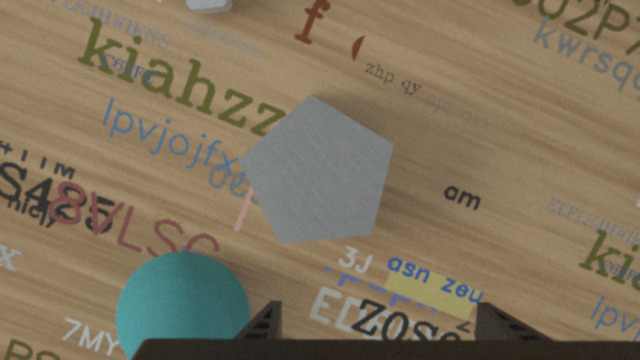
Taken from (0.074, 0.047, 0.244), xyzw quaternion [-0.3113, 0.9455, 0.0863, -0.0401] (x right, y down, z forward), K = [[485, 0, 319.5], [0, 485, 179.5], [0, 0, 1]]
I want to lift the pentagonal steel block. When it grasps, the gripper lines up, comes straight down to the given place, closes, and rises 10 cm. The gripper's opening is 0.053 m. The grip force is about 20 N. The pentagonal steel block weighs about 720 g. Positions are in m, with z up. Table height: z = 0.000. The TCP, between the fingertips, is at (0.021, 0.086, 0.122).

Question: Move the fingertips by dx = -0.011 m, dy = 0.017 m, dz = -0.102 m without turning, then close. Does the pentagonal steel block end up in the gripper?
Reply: No

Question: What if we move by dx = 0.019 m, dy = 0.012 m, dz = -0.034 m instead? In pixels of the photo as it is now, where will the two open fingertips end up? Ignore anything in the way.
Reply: (222, 268) and (378, 270)

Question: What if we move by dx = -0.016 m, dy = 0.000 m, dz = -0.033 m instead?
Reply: (324, 297) and (477, 299)
